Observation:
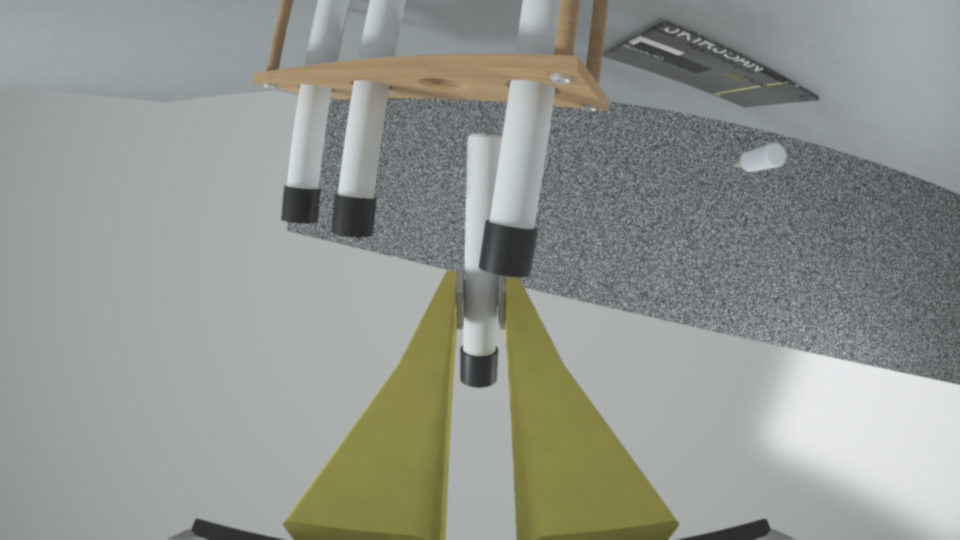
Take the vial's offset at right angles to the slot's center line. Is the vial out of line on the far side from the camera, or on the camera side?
On the far side from the camera, 20.9 mm.
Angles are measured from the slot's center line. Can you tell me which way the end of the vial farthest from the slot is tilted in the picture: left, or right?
Right
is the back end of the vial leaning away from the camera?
yes
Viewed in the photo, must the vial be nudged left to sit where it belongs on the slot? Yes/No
Yes
